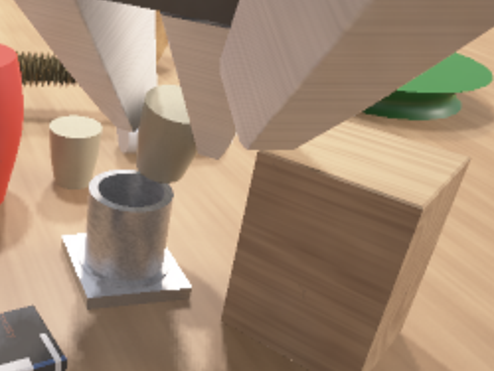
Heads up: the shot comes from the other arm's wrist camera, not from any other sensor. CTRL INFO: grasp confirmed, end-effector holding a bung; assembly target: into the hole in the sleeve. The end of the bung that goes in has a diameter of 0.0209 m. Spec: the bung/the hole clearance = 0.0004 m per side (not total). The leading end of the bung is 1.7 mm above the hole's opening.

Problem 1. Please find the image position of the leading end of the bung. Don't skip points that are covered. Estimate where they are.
(160, 167)

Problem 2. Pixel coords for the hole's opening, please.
(130, 189)

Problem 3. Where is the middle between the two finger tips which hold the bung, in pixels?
(177, 125)

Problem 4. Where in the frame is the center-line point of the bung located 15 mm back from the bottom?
(171, 132)

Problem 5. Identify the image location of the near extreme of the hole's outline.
(128, 206)

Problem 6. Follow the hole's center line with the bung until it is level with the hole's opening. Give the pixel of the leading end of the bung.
(159, 172)

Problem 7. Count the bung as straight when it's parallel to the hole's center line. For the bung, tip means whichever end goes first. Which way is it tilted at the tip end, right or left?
left

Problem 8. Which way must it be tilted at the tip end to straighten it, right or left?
right

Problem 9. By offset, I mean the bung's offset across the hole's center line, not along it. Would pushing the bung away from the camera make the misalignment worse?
Yes

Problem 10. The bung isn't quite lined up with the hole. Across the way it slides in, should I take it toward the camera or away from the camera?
toward

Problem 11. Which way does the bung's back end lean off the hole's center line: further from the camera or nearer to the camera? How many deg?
8° nearer

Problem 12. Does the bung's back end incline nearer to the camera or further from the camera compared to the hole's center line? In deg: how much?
8° nearer
